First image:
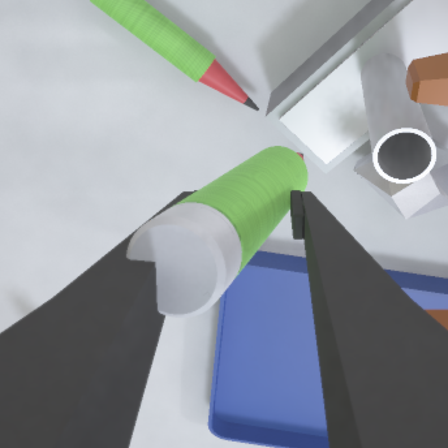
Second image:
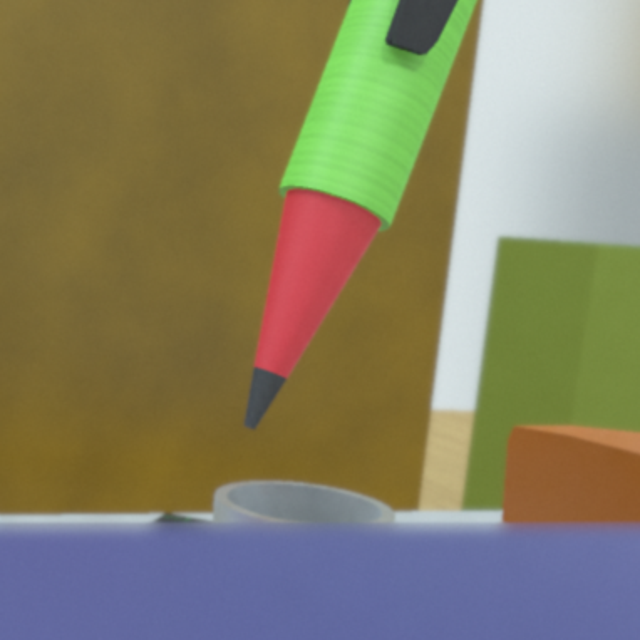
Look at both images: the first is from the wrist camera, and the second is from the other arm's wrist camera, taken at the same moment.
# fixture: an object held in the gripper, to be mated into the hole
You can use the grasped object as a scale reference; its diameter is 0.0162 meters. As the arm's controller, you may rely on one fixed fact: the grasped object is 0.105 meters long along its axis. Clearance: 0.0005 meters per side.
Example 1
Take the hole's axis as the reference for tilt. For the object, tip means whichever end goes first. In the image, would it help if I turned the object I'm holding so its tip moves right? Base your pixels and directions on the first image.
No
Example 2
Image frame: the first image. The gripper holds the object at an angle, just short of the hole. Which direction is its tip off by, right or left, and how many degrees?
Right, 6 degrees
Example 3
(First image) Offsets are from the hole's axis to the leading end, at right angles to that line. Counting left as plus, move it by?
-33 mm
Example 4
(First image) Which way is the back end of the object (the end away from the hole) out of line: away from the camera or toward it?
Toward it
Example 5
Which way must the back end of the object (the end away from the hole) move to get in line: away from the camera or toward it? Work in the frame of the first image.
Away from the camera
